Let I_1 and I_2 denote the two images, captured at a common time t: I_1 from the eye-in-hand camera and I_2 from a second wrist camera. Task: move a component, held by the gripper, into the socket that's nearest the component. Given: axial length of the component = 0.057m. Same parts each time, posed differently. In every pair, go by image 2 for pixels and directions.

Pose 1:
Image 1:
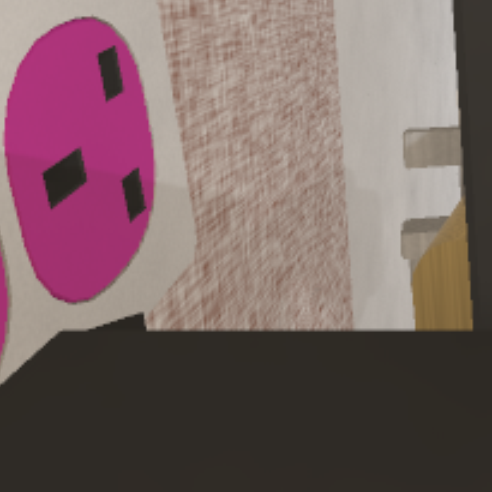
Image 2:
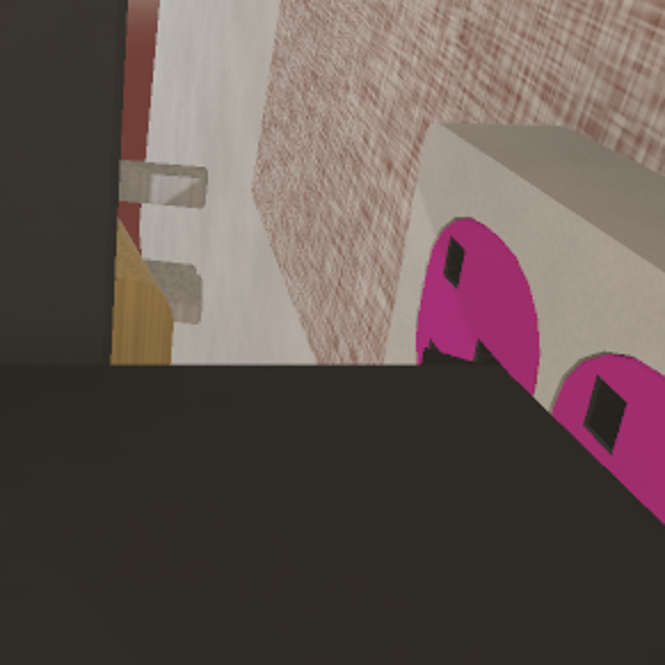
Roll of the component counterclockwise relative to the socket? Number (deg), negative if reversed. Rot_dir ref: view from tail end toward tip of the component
-11
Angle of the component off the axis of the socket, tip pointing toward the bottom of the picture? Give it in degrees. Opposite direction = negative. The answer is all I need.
4
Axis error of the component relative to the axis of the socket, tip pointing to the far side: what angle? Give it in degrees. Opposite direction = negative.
-6
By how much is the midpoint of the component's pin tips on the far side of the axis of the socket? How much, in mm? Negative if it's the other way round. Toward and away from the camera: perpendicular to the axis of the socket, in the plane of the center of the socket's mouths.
-8.2
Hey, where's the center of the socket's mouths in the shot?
(467, 343)
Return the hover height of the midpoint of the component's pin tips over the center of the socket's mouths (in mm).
47.6

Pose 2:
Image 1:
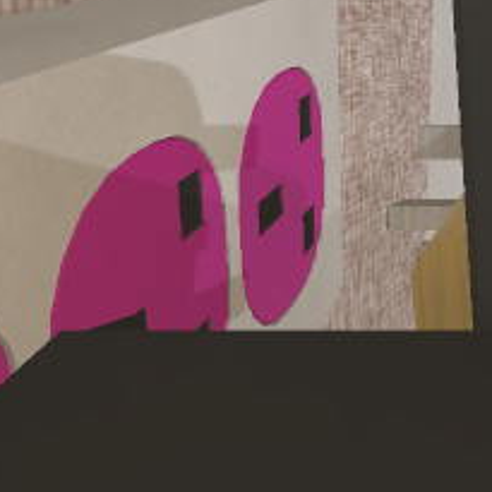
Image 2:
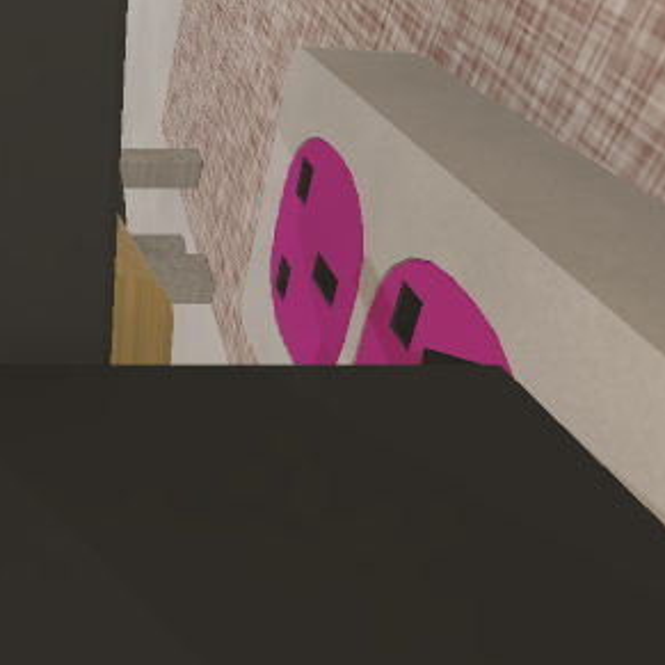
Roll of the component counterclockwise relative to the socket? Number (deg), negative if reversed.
-14
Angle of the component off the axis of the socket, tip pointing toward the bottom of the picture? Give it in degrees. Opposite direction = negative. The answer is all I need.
-3
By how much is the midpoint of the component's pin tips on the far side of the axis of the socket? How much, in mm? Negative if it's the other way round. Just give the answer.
-2.0
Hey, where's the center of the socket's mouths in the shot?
(309, 256)
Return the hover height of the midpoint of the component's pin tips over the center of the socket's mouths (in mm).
20.7

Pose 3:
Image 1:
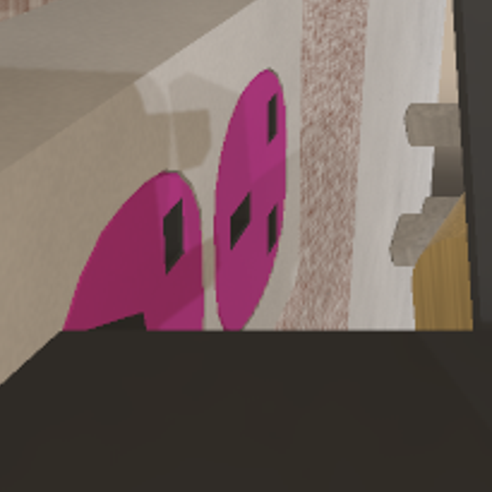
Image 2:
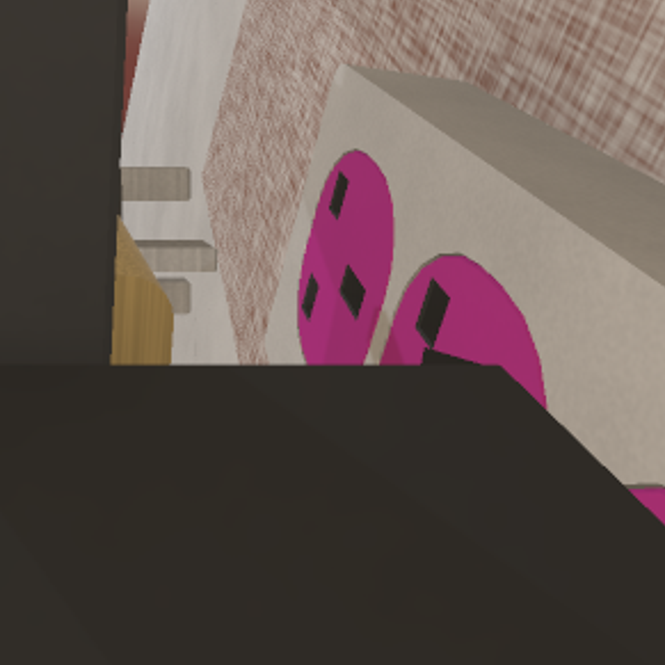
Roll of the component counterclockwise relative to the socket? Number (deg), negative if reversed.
17
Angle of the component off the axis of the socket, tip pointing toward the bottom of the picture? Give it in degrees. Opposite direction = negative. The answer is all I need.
-9
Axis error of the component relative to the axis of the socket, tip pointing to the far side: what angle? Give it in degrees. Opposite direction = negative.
3
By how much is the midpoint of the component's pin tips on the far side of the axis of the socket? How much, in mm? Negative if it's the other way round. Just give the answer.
-0.1
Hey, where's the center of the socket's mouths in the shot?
(338, 270)
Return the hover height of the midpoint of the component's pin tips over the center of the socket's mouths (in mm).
24.9

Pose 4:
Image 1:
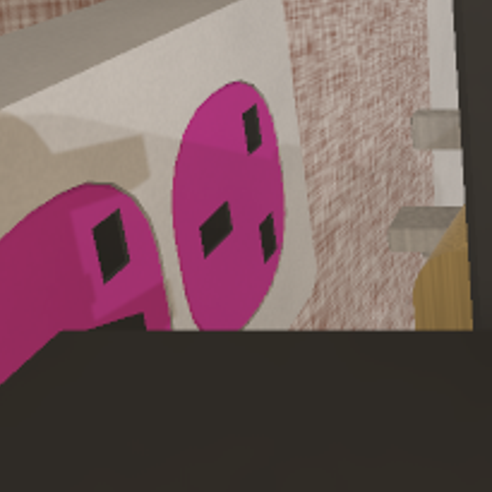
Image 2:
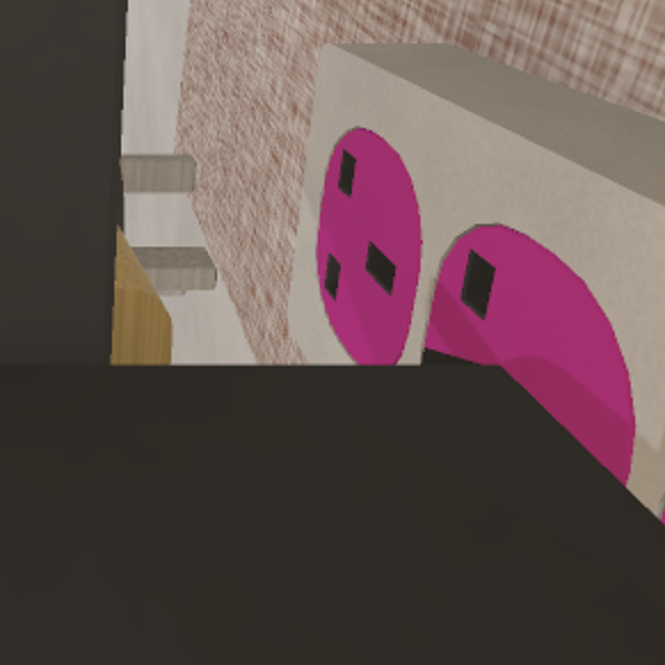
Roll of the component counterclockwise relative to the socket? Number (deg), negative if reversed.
0
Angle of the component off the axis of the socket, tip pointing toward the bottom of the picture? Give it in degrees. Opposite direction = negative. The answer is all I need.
0
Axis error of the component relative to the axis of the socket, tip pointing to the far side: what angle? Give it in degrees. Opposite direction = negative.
0
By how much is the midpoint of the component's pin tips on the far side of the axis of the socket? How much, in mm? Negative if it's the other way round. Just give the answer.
0.0
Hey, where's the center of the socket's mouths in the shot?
(360, 248)
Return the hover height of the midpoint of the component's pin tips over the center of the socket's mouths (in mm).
29.3
